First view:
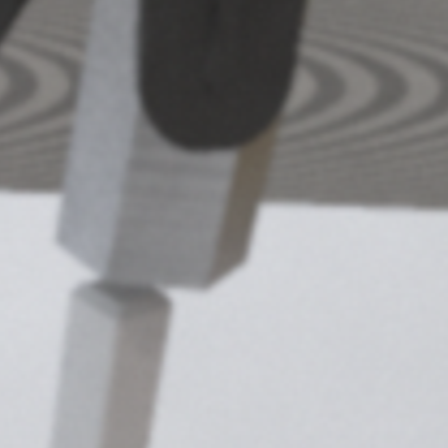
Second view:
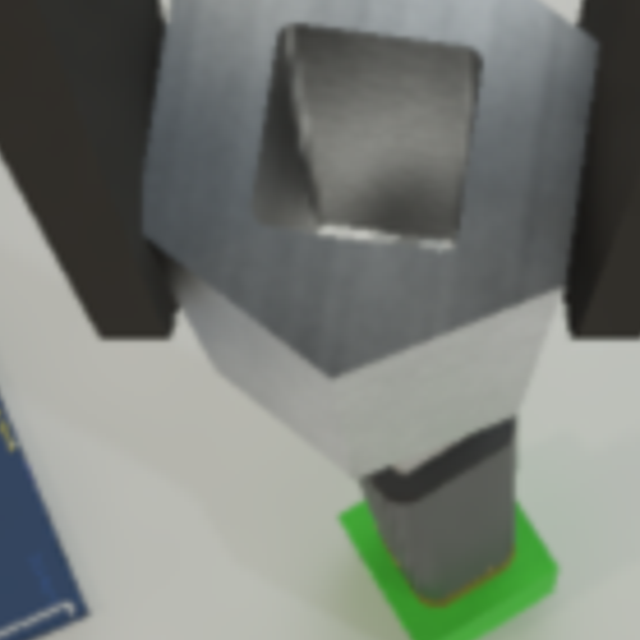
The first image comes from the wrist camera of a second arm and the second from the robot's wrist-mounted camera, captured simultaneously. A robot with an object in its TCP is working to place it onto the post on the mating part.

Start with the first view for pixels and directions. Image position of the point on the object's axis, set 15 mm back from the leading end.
[167, 166]

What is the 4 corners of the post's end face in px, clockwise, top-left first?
[77, 282], [125, 267], [168, 291], [120, 307]

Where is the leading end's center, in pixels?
[149, 254]

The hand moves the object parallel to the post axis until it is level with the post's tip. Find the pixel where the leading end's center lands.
[143, 289]

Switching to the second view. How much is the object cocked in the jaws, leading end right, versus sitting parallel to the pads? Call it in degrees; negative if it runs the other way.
1

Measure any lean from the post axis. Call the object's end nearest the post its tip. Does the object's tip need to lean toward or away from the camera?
It needs to lean toward the camera.

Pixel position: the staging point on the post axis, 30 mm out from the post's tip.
[372, 176]

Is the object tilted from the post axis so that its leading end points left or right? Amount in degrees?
Left, 2°

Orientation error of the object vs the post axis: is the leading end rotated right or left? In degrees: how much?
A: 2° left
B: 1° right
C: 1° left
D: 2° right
A

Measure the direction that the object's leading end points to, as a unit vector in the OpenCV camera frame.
[0.02, 0.06, 1.00]

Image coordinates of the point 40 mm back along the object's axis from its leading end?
[369, 169]

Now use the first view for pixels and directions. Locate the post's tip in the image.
[122, 286]

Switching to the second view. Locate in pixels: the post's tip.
[396, 292]

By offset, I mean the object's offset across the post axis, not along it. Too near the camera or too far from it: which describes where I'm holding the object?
Too near the camera.

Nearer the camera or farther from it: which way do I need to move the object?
Farther from it.

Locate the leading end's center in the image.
[379, 306]

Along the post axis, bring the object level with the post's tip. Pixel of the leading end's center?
[384, 326]

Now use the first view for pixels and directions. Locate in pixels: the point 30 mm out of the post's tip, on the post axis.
[148, 114]
